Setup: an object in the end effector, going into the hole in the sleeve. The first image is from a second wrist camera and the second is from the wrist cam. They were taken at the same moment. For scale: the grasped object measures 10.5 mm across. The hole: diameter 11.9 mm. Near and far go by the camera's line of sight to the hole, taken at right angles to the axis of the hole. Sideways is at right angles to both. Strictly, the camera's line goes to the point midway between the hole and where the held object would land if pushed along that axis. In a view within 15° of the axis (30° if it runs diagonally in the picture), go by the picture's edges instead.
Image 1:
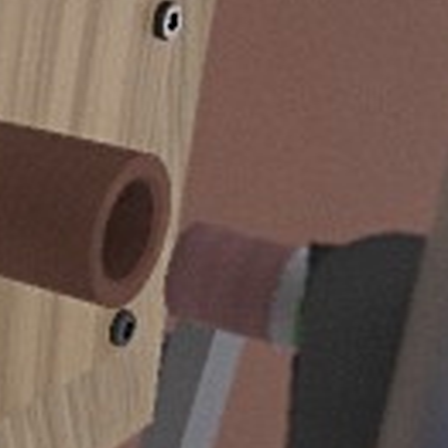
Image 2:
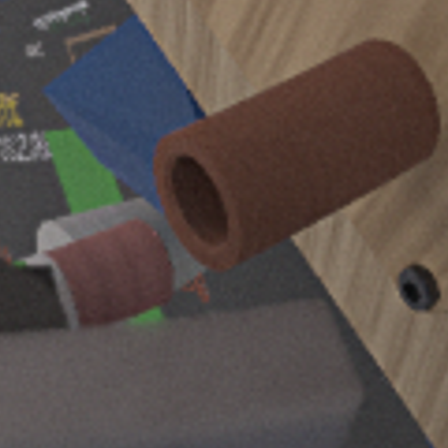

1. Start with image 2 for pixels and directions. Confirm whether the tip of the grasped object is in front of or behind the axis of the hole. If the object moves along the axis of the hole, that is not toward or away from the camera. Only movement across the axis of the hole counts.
in front
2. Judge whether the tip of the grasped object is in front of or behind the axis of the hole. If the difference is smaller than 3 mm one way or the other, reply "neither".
neither
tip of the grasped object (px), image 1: [183, 267]
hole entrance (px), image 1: [132, 231]
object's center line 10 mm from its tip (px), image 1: [271, 292]
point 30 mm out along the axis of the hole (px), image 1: [388, 300]
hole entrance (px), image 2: [195, 203]
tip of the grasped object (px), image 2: [151, 260]
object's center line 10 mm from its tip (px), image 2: [71, 291]
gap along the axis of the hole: 8.8 mm
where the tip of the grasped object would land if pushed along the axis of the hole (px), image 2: [216, 229]
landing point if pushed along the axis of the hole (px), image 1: [111, 248]
